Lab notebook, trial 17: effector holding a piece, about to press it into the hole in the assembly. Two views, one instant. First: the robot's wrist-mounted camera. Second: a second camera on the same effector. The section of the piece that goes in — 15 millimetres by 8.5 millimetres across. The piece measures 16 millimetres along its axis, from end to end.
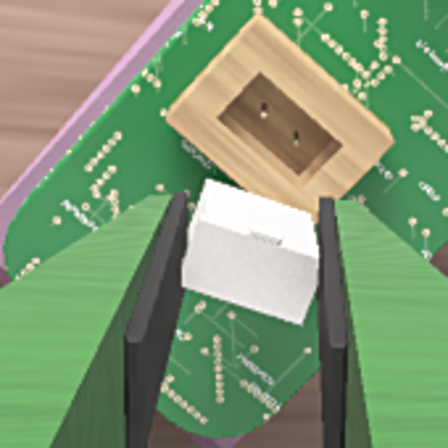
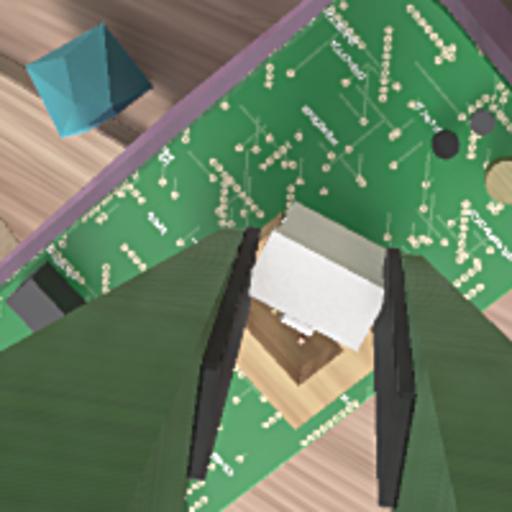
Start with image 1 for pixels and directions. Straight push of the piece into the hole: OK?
Not yet. Tilt the piece's tail end 3 degrees left, pivoting on its leading end. Turn it 22 degrees clockwise, as seen from its tail end. Shift the piece 0.004 m right and 0.013 m closer to the camera. Then push it straight in.
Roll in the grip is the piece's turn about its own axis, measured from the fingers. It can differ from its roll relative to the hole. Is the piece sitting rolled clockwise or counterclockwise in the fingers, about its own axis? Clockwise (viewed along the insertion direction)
clockwise
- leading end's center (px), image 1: [248, 223]
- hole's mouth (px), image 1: [279, 131]
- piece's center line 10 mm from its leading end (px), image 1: [250, 252]
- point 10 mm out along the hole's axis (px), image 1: [280, 153]
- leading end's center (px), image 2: [327, 250]
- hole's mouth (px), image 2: [286, 330]
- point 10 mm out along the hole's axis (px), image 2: [280, 360]
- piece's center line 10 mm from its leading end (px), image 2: [320, 274]
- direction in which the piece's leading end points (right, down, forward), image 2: [0.10, -0.18, 0.98]
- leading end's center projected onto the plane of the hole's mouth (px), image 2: [327, 249]
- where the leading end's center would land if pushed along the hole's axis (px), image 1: [248, 222]
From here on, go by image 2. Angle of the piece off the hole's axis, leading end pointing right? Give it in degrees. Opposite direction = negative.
3
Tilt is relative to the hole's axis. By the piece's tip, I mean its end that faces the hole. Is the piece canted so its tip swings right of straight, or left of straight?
Right
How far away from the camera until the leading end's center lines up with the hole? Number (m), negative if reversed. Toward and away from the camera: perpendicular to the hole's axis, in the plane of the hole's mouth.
0.013
